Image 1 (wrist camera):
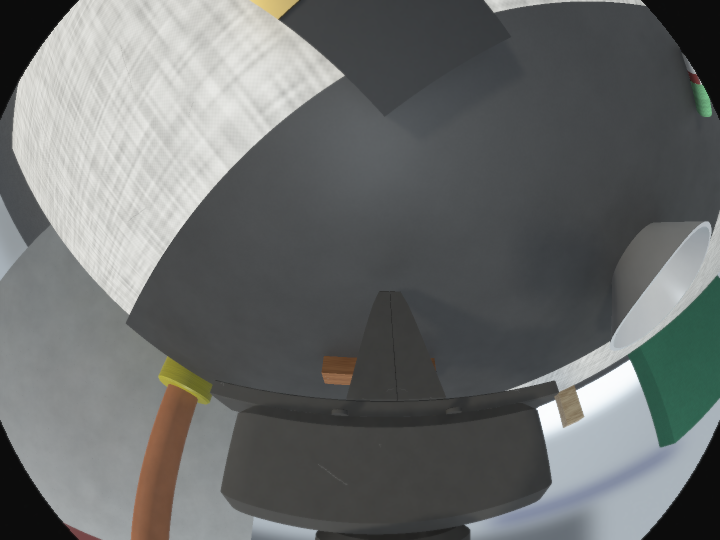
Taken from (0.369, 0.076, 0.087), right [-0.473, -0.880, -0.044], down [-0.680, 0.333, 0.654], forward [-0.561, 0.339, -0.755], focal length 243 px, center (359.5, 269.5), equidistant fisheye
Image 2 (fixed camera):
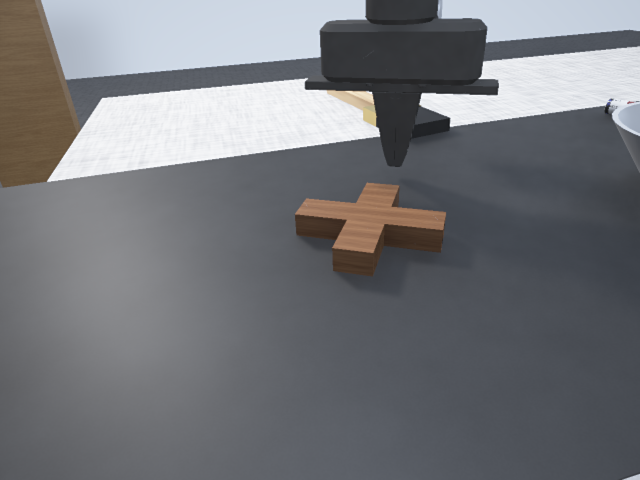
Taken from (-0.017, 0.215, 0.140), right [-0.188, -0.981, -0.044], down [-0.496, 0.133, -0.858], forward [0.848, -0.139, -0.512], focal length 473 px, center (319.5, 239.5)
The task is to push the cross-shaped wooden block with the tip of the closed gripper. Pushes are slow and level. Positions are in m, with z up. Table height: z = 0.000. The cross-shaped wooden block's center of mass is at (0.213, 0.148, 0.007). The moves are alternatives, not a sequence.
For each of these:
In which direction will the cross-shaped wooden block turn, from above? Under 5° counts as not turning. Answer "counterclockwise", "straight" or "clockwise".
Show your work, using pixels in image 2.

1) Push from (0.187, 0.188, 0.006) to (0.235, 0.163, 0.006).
Center of mass: (369, 224)
Path: (308, 259) to (336, 212)
Looking along the push, its line passes 0.023 m left of the center of mass.
Pushing on the left turns it clockwise.
Answer: clockwise

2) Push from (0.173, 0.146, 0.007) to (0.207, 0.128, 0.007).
Center of mass: (369, 224)
Path: (394, 260) to (406, 224)
Looking along the push, its line passes 0.020 m right of the center of mass.
Pushing on the right turns it counterclockwise.
Answer: counterclockwise

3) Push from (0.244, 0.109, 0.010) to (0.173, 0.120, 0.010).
Center of mass: (369, 224)
Path: (415, 189) to (444, 248)
Looking along the push, its line passes 0.034 m left of the center of mass.
Pushing on the left turns it clockwise.
Answer: clockwise
